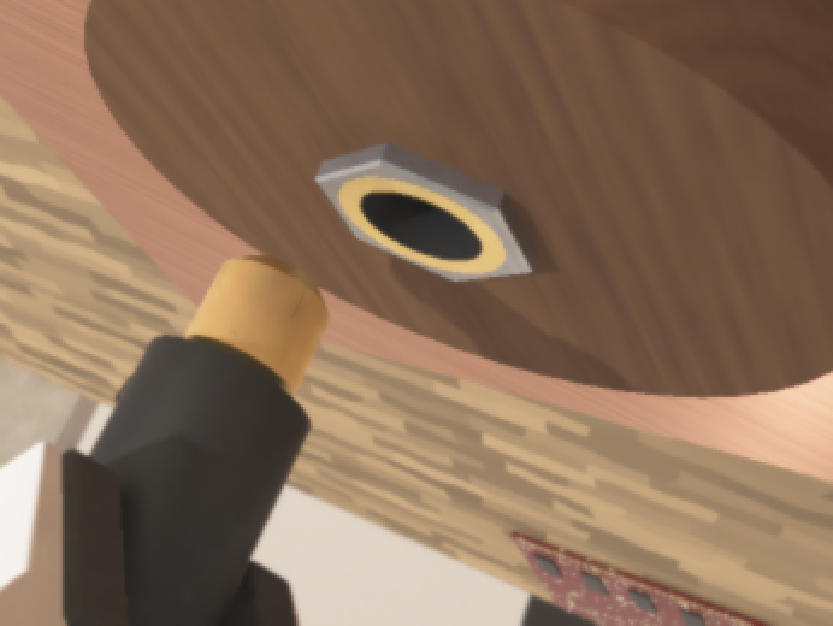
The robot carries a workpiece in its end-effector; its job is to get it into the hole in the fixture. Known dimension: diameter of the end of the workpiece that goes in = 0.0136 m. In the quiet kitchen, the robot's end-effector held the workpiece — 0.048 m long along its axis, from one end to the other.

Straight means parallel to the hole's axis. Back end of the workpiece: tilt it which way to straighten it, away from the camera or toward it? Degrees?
Away from the camera, 3°

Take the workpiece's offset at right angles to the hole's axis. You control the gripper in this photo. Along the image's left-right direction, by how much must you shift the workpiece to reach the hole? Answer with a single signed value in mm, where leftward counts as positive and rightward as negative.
-11.4 mm

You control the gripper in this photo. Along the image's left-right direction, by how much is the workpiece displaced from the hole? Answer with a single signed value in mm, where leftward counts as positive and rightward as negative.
+11.4 mm

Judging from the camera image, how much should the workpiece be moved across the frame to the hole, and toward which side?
11.4 mm toward the right

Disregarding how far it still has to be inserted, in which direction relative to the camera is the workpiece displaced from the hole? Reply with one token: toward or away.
away

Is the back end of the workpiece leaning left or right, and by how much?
Left, 2°

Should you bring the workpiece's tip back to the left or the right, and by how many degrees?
The left, 2°
